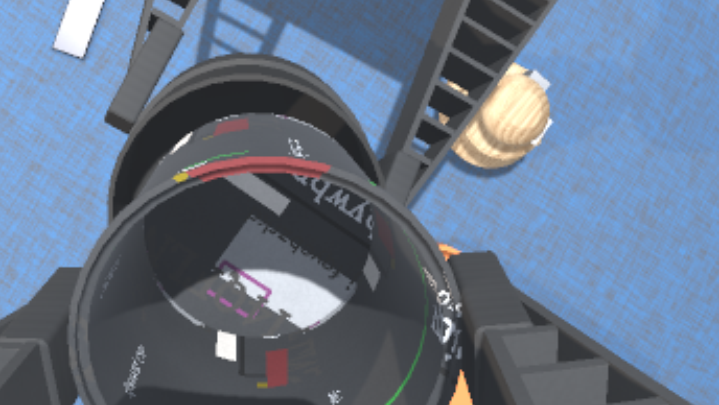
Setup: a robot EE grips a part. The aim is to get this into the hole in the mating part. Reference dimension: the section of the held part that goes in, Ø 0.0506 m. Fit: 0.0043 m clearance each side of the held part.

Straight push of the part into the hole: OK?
Yes. It's lined up and straight, so push it straight in.
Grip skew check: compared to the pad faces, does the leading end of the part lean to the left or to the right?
Left
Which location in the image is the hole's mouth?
(247, 215)
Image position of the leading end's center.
(258, 230)
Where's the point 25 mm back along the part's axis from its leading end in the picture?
(261, 267)
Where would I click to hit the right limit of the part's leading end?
(375, 227)
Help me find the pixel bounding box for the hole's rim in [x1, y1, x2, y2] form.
[113, 80, 382, 340]
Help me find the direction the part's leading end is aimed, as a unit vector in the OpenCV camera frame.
[-0.15, -0.09, 0.98]
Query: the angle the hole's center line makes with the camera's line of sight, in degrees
15
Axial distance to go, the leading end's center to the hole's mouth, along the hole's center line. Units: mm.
Unclear from nearly end-on: probably 0 to 9 mm. A look from the side would settle it.
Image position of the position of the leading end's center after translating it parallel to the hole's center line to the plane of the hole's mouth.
(257, 224)
